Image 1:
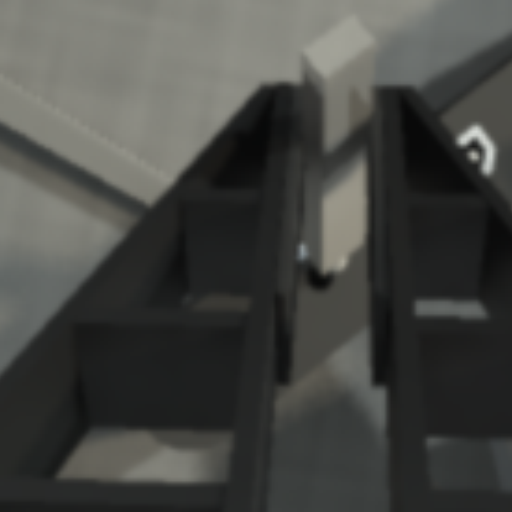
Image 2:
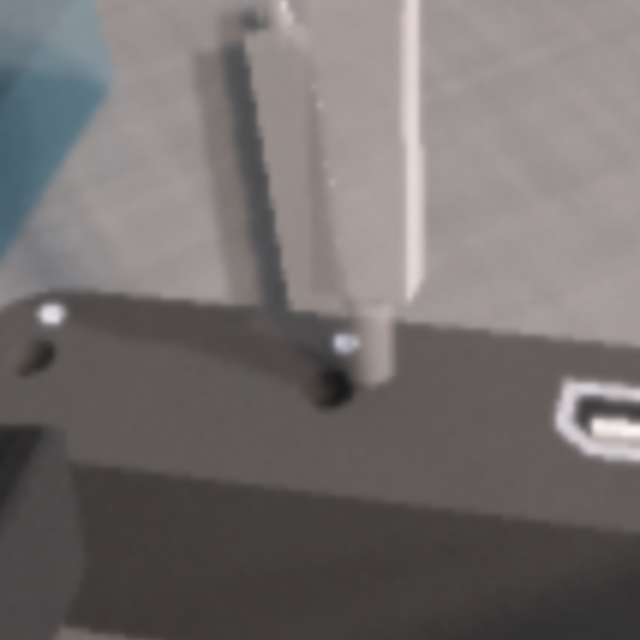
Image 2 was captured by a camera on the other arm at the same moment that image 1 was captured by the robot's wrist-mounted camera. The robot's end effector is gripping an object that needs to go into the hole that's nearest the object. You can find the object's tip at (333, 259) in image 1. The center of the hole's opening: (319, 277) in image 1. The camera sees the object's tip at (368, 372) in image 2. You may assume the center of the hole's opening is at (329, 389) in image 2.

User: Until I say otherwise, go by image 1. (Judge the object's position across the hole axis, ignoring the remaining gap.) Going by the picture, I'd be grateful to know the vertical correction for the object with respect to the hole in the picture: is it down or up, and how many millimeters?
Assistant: Down, 3 mm

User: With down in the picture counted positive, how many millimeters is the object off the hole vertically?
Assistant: -3 mm

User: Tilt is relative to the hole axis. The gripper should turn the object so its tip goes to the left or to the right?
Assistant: So the tip goes to the left.

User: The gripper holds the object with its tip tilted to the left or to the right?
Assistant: The tip is tilted to the right.

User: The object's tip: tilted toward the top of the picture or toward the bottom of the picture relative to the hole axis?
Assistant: Down

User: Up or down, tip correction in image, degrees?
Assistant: Up 14°

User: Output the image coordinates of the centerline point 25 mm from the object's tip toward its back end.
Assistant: (334, 217)

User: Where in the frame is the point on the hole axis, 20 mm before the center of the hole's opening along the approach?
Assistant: (340, 280)

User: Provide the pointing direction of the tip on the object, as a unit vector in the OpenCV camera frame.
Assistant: [0.01, 0.36, 0.93]

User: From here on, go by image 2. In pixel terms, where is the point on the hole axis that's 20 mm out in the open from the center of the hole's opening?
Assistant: (294, 207)

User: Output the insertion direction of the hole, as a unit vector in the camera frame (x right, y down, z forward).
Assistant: [0.04, 0.63, 0.78]

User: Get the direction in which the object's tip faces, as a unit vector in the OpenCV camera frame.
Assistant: [-0.04, 0.81, 0.58]

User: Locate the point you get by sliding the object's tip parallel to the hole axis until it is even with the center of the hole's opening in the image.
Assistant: (370, 384)

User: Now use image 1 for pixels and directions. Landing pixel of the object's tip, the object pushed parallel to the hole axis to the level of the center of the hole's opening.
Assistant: (332, 259)

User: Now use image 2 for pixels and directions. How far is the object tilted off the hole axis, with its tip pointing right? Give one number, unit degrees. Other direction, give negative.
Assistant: -8

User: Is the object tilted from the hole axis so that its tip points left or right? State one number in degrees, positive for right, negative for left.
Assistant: -8

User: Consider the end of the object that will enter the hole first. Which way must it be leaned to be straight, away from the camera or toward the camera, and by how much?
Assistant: Away from the camera, 14°

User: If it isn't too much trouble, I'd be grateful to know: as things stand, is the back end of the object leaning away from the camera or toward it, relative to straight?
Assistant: Away
